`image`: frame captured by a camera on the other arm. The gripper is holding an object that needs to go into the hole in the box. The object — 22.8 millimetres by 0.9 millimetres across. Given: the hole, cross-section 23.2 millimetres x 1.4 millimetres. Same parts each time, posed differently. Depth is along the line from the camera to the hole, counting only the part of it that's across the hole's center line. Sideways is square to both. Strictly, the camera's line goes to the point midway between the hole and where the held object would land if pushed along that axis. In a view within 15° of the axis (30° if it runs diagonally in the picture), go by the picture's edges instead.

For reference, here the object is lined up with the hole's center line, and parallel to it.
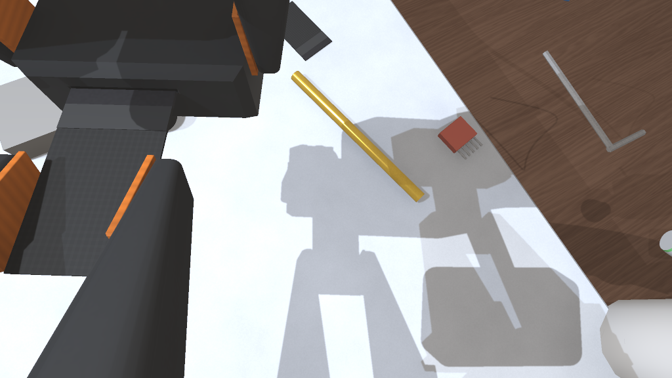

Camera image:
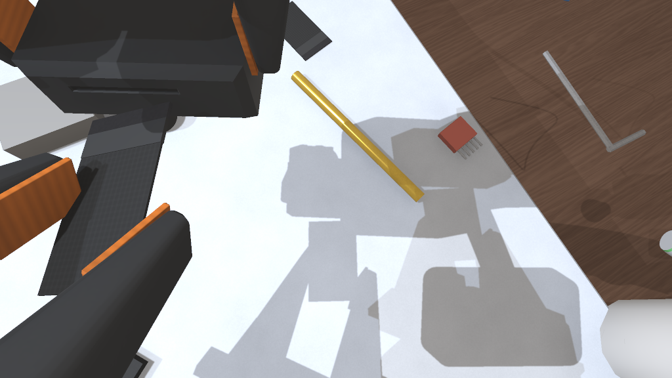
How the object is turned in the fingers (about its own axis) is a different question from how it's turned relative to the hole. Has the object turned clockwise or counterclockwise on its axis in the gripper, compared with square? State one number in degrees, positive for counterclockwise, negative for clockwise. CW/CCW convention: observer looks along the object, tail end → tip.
19.5
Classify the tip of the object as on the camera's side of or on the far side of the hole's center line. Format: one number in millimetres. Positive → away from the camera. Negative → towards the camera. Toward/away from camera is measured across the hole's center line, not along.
4.1
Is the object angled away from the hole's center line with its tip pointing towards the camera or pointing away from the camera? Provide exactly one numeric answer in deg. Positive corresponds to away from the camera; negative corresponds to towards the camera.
0.0
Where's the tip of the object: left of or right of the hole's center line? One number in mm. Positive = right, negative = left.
2.5
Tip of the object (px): (131, 112)
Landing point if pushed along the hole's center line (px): (133, 103)

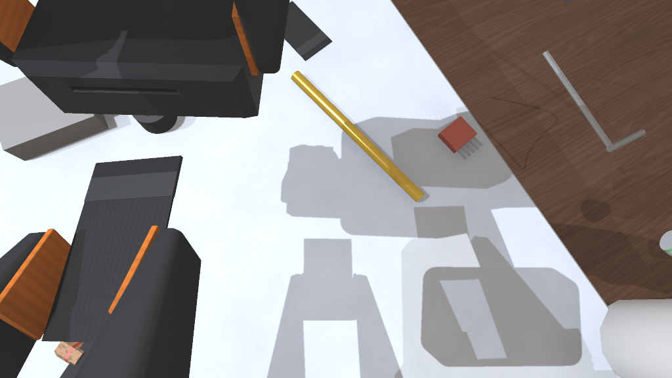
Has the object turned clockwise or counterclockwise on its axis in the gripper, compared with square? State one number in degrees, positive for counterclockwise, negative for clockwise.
2.2
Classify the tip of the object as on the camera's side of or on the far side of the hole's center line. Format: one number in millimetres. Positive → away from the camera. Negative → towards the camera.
10.9
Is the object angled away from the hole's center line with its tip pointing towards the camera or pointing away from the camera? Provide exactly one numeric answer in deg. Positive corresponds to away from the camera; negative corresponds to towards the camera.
0.0
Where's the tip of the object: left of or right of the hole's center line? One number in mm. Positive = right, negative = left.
6.5
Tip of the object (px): (138, 160)
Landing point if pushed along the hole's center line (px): (148, 123)

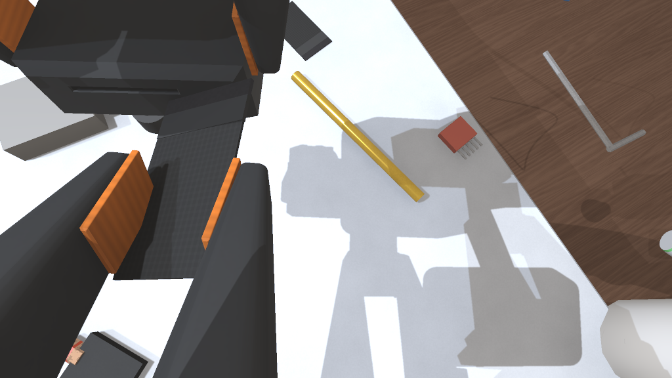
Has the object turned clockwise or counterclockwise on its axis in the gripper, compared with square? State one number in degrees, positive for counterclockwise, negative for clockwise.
25.5
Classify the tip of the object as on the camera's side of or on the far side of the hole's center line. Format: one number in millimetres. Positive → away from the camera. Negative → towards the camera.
-10.1
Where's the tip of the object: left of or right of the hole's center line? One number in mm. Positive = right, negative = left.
16.1
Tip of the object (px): (209, 91)
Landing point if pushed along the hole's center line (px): (209, 88)
